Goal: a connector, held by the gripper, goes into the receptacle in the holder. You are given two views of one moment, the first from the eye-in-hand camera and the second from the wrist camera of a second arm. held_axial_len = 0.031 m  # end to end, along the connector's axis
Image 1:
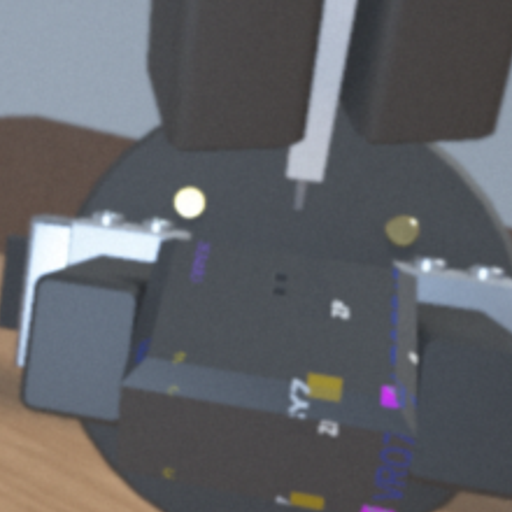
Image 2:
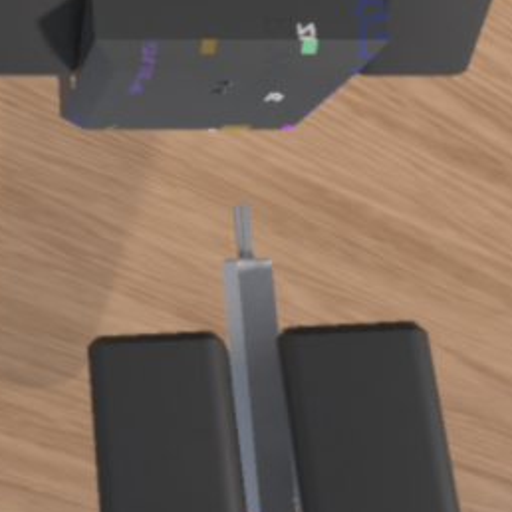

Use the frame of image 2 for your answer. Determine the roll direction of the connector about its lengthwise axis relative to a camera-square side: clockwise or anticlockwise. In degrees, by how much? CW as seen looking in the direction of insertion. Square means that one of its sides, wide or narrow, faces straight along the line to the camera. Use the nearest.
Unclear from this view: somewhere between 40.0 deg clockwise and 11.0 deg clockwise. I'd look again from closer, or from another side.
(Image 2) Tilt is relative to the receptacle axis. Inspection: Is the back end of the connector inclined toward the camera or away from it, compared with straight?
The back end is inclined 9.2° away from the camera.
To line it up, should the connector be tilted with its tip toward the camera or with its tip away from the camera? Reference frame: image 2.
Tilt it 9.2° with its tip away from the camera.
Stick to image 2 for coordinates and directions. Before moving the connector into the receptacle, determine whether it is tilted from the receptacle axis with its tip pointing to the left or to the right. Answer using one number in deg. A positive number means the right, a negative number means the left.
1.1
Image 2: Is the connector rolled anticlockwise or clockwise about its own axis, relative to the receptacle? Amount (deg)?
Hard to tell from this view: probably between 3.0 deg clockwise and 25.0 deg anticlockwise. A closer look or another angle would help.
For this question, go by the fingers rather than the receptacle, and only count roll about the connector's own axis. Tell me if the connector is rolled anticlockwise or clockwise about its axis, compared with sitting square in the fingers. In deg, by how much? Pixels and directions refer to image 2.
Hard to tell from this view: probably between 37.0 deg clockwise and 8.0 deg clockwise. I'd look again from closer, or from another side.
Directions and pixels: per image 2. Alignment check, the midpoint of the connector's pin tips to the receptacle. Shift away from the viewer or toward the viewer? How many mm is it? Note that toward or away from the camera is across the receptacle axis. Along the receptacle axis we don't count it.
1.0 mm toward
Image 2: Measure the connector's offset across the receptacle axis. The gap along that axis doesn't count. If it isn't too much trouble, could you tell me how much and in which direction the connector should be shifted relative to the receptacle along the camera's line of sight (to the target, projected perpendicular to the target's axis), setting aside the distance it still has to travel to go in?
1.0 mm toward the camera
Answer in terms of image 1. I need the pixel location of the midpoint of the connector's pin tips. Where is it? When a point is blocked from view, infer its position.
(298, 198)
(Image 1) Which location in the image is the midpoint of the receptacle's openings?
(279, 283)
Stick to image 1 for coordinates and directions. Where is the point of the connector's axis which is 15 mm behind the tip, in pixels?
(316, 95)
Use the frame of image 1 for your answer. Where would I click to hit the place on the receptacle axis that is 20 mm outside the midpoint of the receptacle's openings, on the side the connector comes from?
(297, 140)
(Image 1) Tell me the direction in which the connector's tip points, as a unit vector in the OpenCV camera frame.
[0.06, 0.72, 0.69]
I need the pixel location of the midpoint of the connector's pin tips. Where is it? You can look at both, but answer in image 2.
(240, 204)
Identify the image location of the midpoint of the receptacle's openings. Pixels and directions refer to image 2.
(221, 88)
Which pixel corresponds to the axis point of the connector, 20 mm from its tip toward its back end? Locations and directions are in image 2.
(258, 399)
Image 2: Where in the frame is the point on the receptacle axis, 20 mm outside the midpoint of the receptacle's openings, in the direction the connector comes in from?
(241, 269)
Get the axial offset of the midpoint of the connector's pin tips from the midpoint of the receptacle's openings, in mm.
12.9
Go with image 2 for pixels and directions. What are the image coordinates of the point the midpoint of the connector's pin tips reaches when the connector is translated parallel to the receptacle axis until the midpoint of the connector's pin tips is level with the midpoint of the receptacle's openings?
(227, 90)
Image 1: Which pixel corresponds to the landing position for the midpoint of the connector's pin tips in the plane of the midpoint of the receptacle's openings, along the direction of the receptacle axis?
(287, 288)
